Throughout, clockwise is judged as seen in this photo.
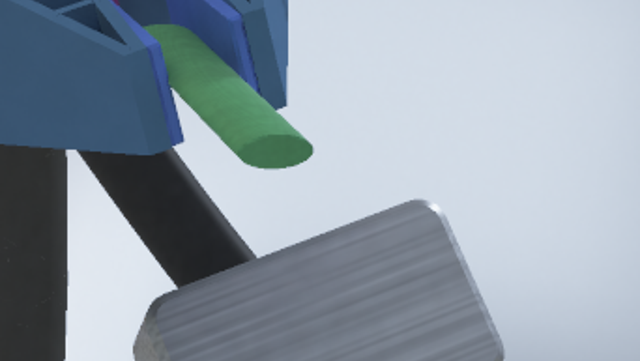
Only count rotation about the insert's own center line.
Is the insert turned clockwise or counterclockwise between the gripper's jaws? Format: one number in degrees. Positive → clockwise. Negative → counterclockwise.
17.9

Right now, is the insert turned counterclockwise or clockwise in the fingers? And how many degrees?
17.9° clockwise

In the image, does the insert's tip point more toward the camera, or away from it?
Toward
